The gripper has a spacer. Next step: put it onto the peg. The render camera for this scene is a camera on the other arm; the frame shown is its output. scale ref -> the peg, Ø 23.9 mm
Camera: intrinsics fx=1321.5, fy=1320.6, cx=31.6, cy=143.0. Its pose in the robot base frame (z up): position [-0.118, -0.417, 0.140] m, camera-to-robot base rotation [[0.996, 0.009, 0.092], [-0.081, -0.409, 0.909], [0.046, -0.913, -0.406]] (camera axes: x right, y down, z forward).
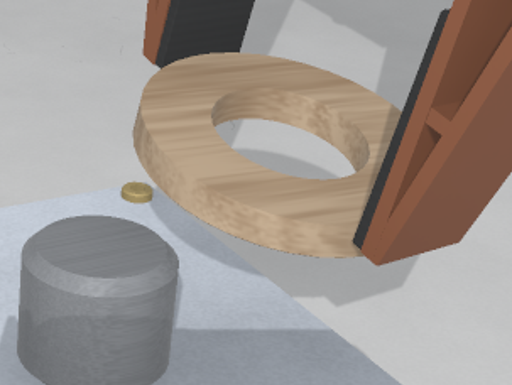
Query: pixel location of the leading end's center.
(279, 163)
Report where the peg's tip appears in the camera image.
(101, 245)
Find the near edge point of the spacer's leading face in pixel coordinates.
(275, 251)
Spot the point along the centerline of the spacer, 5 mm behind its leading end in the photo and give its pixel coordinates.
(288, 137)
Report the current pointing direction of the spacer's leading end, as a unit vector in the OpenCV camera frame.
[-0.17, 0.82, 0.55]
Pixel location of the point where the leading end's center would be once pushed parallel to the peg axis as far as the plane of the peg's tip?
(275, 196)
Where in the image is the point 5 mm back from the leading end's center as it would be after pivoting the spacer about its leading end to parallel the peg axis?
(283, 134)
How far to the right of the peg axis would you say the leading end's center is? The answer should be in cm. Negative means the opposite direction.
2.63
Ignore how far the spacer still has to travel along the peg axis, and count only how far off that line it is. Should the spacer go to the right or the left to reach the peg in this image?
The left
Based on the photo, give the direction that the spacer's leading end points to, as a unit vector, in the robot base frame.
[-0.11, 0.18, -0.98]
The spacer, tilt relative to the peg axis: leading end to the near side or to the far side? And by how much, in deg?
far side, 8 degrees
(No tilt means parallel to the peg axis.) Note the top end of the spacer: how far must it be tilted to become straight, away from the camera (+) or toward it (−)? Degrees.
8°
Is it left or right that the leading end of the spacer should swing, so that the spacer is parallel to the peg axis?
right
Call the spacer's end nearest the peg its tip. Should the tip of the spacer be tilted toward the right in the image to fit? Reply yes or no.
yes
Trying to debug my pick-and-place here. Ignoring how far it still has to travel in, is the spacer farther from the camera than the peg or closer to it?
Farther
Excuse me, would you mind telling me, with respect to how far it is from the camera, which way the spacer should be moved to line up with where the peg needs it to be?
Nearer the camera
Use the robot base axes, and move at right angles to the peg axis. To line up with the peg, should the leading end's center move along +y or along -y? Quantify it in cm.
-y, 1.70 cm
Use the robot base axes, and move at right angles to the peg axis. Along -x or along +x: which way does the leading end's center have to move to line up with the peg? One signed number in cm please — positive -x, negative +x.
3.12
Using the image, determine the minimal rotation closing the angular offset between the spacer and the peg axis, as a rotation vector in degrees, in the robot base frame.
[-10, -6, 0]
